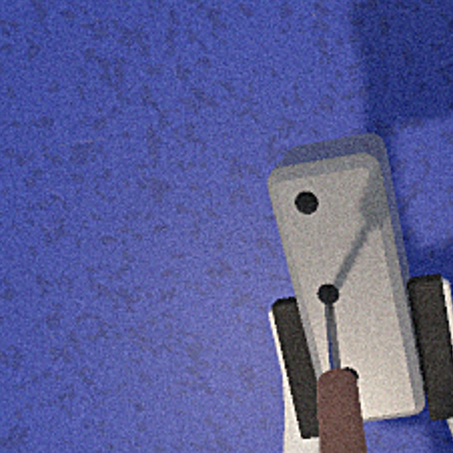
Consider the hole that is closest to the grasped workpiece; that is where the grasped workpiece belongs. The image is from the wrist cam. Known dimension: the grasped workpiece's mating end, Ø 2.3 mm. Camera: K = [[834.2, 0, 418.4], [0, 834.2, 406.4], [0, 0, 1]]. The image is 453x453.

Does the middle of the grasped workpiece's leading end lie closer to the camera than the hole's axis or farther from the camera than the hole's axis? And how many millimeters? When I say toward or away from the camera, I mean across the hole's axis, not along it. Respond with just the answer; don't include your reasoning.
1.6 mm farther

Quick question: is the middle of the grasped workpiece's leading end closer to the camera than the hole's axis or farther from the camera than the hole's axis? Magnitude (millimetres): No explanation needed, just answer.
1.6 mm farther

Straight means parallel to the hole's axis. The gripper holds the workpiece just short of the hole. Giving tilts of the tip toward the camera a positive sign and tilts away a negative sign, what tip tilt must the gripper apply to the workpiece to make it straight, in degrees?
-2°

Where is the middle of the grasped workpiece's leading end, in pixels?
(328, 301)

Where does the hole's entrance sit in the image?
(328, 294)

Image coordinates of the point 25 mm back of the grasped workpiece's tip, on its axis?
(334, 355)

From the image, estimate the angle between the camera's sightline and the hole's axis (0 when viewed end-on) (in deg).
22

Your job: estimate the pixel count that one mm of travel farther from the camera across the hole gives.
4.1

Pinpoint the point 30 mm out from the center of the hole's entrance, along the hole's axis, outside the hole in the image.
(311, 348)

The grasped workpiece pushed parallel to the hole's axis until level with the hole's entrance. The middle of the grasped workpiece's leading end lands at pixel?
(328, 301)
